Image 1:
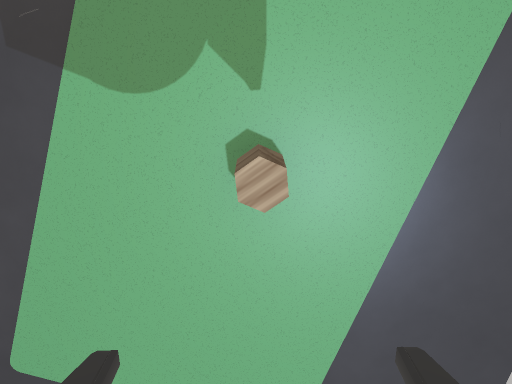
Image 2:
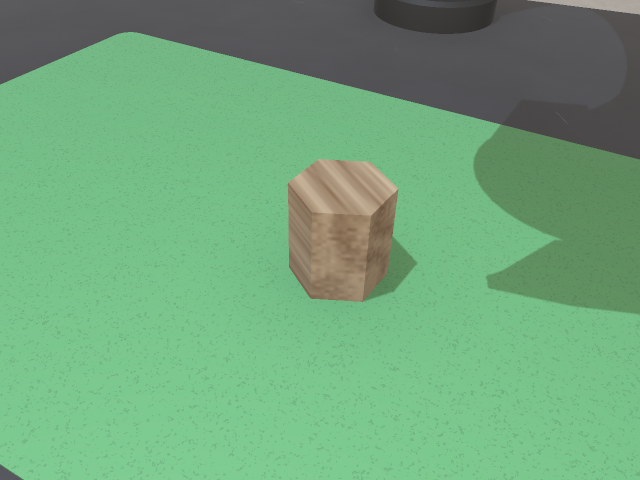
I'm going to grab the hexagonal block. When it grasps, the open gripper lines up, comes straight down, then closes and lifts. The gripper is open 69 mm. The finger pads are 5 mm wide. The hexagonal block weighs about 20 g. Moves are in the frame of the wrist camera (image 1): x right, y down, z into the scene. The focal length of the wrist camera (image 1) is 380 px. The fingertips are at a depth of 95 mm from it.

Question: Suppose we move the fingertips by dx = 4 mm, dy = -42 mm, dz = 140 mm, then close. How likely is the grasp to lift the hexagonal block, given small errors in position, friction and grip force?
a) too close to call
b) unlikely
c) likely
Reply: a
